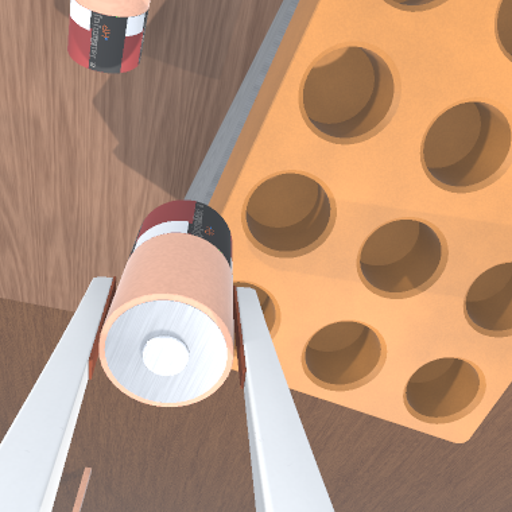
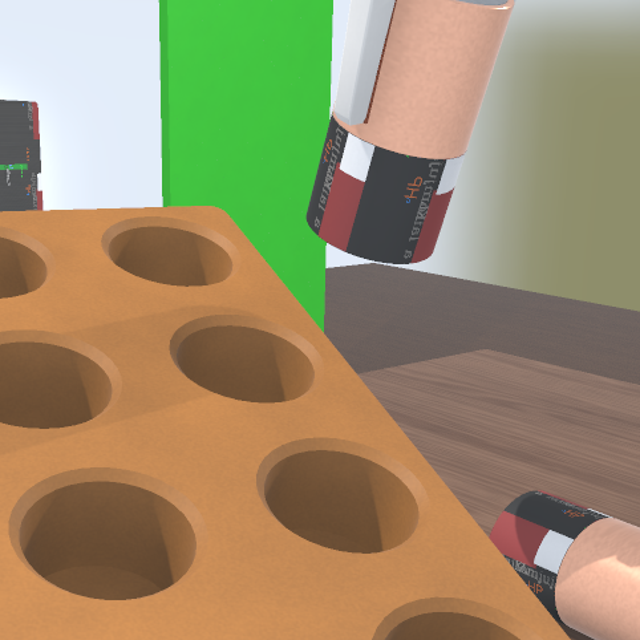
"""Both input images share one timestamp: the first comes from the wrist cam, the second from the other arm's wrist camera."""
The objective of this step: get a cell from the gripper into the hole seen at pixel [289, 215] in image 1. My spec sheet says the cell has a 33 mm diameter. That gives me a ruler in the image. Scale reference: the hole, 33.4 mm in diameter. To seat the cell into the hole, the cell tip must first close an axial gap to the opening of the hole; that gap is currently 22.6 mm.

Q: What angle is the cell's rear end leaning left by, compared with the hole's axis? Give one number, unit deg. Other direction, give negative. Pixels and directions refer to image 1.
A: 3

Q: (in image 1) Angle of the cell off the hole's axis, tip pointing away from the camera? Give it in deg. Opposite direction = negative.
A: 1
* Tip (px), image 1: x=185, y=243
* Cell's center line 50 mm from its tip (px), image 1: x=170, y=327
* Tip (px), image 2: x=369, y=232
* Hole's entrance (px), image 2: x=247, y=356
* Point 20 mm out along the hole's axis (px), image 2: x=262, y=283
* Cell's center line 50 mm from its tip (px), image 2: x=428, y=30
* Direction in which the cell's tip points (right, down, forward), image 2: [-0.23, 0.78, 0.58]
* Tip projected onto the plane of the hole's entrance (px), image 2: x=350, y=310
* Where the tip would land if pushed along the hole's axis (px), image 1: x=186, y=217

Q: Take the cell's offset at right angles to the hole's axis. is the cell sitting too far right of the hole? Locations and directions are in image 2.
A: yes

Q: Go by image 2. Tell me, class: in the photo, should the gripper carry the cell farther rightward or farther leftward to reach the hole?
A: It should carry it farther leftward.
